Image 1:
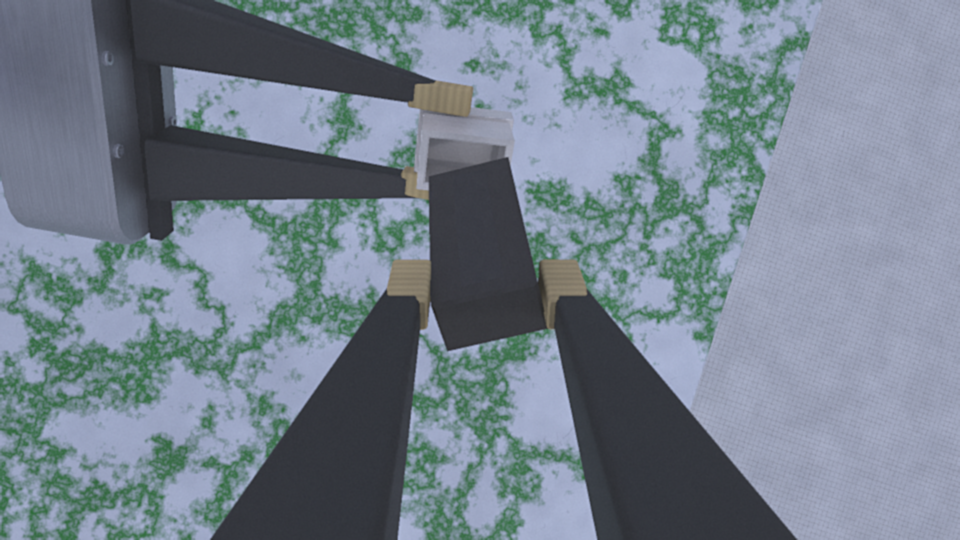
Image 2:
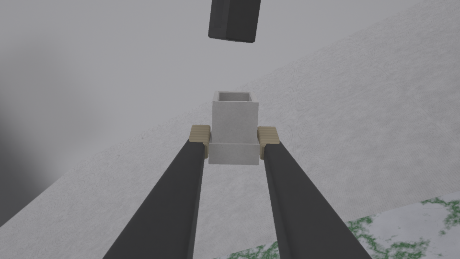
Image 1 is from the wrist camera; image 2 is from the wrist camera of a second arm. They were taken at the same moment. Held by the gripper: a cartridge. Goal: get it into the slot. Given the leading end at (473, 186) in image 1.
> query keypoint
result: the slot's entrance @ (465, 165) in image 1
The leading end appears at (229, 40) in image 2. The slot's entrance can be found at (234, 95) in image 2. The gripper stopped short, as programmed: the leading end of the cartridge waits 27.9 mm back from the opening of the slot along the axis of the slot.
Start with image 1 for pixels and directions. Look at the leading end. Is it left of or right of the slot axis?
Right
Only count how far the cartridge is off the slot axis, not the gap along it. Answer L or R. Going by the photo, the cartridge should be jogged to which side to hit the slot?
L
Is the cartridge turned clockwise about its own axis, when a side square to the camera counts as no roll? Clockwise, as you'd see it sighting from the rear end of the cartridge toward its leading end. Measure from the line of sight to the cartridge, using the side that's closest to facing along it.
No
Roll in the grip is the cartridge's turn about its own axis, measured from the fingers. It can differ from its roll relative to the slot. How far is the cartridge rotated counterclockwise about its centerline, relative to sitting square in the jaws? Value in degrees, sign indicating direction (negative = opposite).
+14
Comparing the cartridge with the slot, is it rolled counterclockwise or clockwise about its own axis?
Counterclockwise
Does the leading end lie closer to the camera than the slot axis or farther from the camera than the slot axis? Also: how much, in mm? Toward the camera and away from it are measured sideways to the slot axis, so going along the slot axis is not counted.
Closer, 2.9 mm
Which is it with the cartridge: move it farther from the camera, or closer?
Move it farther from the camera, 2.9 mm.
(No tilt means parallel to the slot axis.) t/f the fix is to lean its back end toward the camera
true
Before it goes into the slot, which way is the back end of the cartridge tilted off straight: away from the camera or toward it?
The back end is tilted 6° away from the camera.
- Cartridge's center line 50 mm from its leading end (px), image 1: (485, 277)
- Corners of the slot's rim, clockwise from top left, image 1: (429, 138), (506, 147), (499, 190), (424, 182)
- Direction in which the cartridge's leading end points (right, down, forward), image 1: [-0.07, -0.57, 0.82]
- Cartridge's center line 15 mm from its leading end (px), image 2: (234, 9)
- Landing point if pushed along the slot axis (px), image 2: (228, 95)
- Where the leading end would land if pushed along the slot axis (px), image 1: (470, 156)
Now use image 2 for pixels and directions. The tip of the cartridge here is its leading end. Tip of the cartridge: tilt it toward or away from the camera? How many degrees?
Away, 2°
